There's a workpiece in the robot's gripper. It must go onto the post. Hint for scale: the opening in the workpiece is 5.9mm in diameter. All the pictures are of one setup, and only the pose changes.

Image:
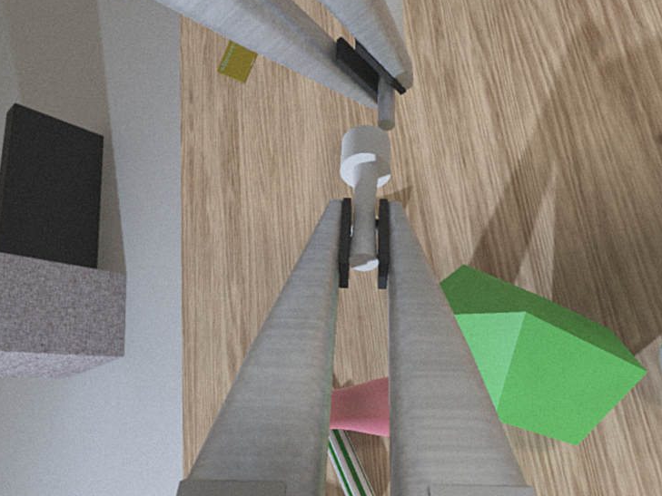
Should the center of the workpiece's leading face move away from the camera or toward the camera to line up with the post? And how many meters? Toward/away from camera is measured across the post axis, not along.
0.002 m toward
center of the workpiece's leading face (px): [366, 143]
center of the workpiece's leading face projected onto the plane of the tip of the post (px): [366, 131]
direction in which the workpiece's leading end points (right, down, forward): [0.01, -0.83, 0.56]
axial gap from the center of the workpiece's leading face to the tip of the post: 0.005 m

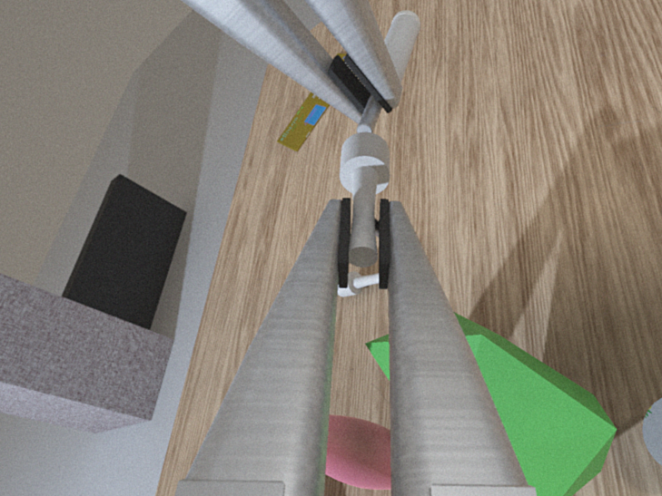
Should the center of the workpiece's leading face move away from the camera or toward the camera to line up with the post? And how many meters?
0.000 m
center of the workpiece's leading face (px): [365, 152]
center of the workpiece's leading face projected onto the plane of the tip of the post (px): [371, 134]
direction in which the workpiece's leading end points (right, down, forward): [0.01, -0.76, 0.65]
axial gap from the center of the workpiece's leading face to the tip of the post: 0.010 m
